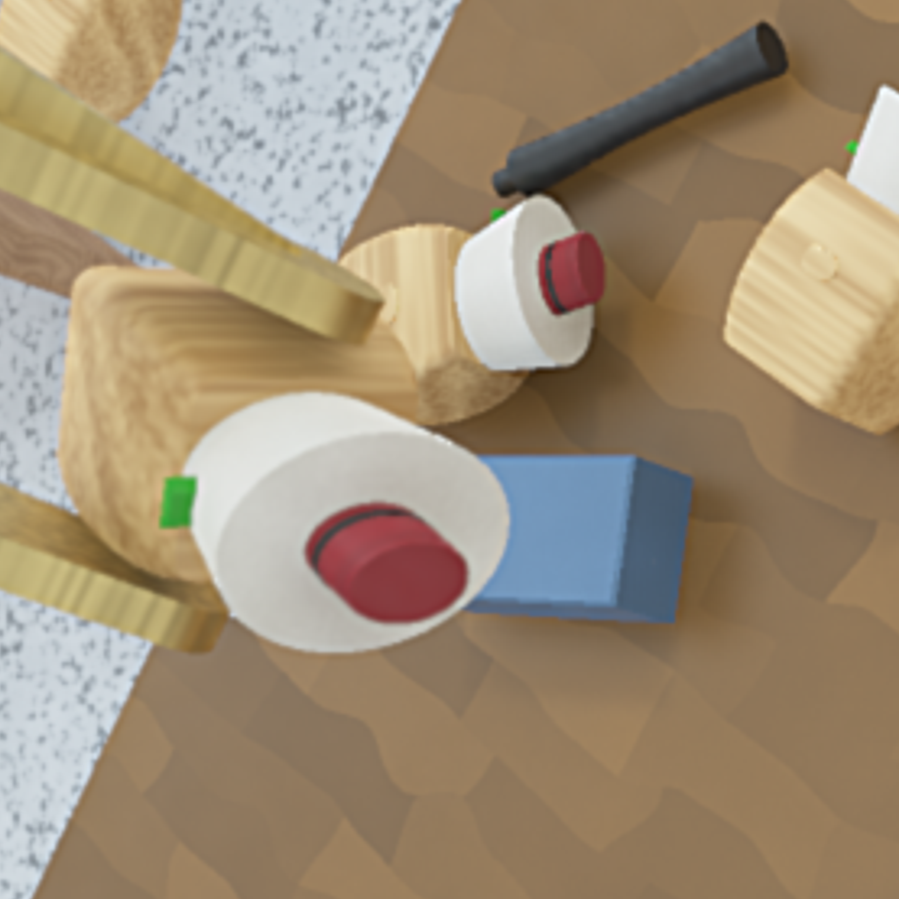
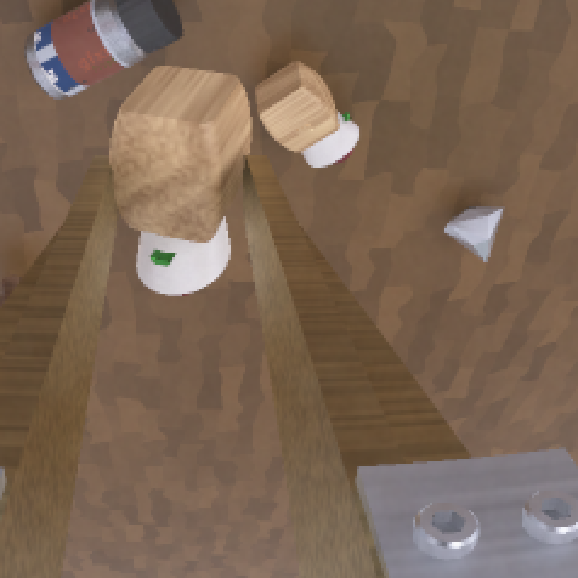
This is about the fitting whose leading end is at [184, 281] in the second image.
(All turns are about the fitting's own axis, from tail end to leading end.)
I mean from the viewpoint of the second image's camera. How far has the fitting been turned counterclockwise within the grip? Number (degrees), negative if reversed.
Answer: -19.8

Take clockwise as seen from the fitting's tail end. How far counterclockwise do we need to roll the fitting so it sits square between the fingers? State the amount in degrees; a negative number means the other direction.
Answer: 19.8

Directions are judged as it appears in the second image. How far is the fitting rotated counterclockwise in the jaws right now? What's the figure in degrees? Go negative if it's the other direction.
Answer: -19.8

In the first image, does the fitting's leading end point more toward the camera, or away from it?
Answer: toward

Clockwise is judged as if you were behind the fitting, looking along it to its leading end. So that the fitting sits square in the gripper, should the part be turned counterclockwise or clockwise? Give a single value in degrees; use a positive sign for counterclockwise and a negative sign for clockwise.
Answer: 19.8
